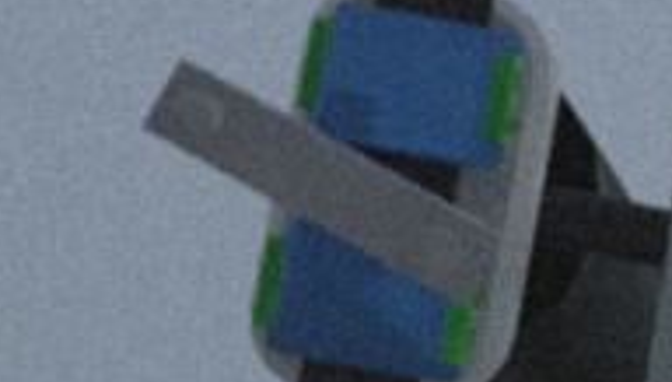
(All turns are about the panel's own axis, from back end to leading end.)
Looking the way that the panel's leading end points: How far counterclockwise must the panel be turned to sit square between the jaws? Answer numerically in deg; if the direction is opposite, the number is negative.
-18

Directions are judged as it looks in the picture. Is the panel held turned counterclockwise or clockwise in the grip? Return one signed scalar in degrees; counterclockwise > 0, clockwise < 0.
-18

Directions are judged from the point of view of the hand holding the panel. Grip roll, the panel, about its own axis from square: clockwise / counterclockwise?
counterclockwise

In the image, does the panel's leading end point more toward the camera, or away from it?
toward
